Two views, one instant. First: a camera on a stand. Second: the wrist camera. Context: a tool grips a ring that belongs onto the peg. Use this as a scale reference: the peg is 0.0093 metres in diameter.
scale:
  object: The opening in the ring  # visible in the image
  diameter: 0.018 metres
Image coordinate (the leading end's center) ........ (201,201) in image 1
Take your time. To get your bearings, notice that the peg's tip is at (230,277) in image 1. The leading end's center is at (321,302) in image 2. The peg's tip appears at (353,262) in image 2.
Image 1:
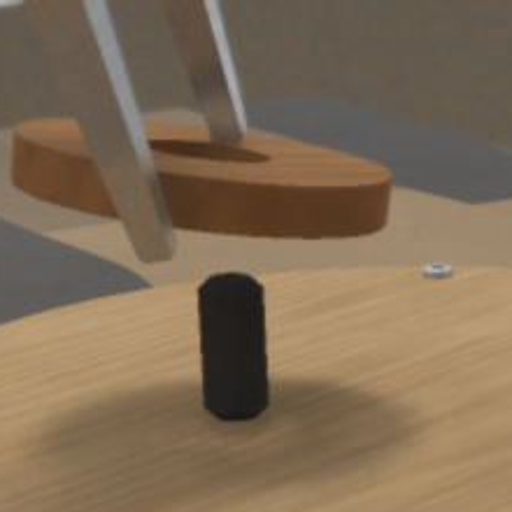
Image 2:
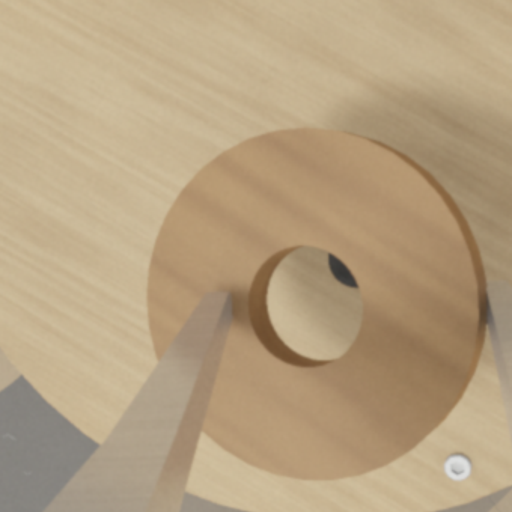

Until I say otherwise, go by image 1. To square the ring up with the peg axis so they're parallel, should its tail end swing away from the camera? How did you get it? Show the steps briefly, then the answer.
Leading end at (201,201)
10 mm back along its center line: (208,130)
If it were straight, that would be at (197,130)
The difference has a component of 0.8 px away from the camera
At about 1.35 px/mm, that's 0.8 / 1.35 = 0.6 mm
Its tail end leans asin(0.6 / 10) = 3° that way, so its leading end points towards the camera
Final answer: No
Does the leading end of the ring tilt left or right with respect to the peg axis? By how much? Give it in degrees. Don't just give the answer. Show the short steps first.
Leading end at (201,201)
10 mm back along its center line: (208,130)
If it were straight, that would be at (197,130)
The difference has a component of 10.8 px right
At about 7.34 px/mm, that's 10.8 / 7.34 = 1.5 mm
Its tail end leans asin(1.5 / 10) = 9° that way, so its leading end points left
Final answer: 9 deg left
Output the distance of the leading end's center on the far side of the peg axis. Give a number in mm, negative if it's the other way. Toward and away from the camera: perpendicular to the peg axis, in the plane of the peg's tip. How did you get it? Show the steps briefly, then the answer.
Image 1: leading end at (201,201), peg at (230,277)
Image 2: leading end at (321,302), peg at (353,262)
Let g be the gap along the axis, d the offset away from image 1's camera, and s the offset to the right in image 1
s ≈ -3.4 mm
In image 1 it looks 10.7 mm out along the axis: 0.97 g + 0.24 d = 10.7
In image 2 it looks 7.6 mm out along the axis: 0.29 g + 0.87 d - 0.39 s = 7.6
Solving: g = 10.1 mm, d = 3.9 mm
Final answer: 3.9
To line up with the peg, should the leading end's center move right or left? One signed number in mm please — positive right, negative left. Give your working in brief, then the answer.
Leading end at (201,201), peg at (230,277)
Gap along the axis ≈ 10.0 mm
Pushed straight on, it lands at (205,271)
Its miss has a component of 24.4 px left
Scale that way ≈ 7.22 px/mm
Offset = 24.4 / 7.22 = 3.4 mm
Final answer: 3.4
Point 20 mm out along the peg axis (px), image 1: (222,135)
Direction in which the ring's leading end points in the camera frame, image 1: [-0.14, 0.95, 0.27]
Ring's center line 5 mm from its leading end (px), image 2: (309,305)
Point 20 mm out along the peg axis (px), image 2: (321,288)
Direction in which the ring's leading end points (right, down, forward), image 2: [0.28, -0.09, 0.96]
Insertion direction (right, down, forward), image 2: [0.19, -0.22, 0.96]
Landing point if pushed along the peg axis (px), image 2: (337,288)
